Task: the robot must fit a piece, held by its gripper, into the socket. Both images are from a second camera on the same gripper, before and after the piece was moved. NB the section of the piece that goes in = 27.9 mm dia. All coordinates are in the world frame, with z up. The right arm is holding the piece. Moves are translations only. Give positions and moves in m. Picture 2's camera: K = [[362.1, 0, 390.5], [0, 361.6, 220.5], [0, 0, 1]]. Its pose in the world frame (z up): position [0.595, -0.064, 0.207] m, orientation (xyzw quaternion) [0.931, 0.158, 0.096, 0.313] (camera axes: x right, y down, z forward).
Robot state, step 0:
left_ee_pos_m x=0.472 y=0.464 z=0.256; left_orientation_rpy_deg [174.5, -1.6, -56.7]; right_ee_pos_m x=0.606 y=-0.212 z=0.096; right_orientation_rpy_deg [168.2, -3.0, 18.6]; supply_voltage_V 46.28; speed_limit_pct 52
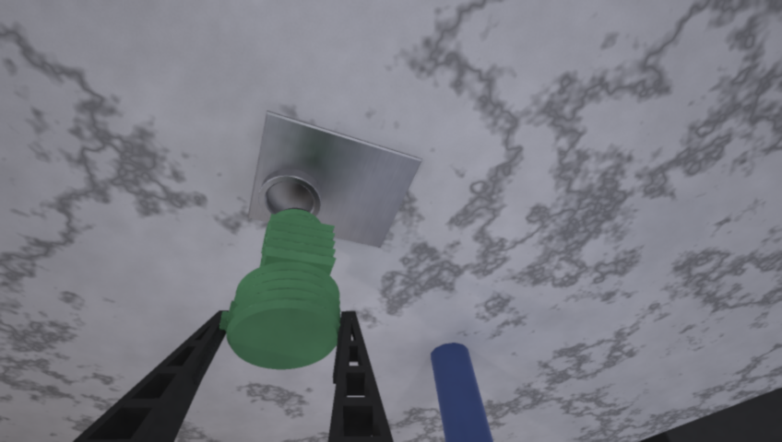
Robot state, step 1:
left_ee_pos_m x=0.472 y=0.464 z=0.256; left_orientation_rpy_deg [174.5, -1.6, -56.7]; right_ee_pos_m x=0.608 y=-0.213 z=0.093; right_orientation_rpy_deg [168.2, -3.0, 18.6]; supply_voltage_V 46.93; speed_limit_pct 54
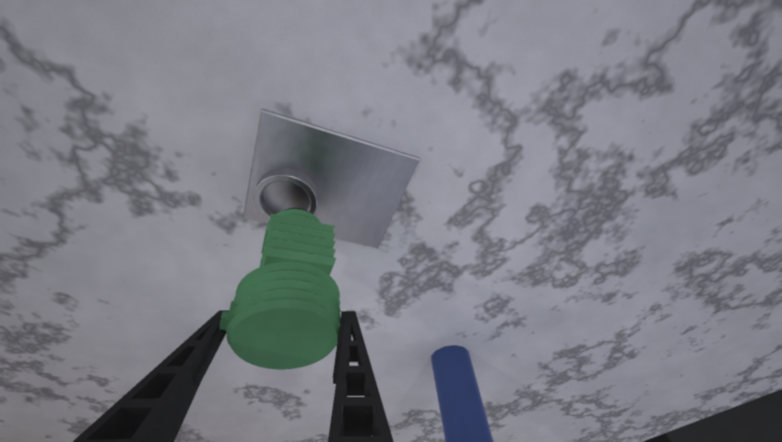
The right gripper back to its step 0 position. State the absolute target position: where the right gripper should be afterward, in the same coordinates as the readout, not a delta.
x=0.606 y=-0.212 z=0.096

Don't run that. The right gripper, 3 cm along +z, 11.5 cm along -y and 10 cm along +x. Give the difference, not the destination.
x=0.100 y=-0.115 z=0.030

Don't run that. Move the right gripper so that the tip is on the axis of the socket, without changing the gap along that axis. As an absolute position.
x=0.599 y=-0.206 z=0.093

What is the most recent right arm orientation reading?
[168.2, -3.0, 18.6]
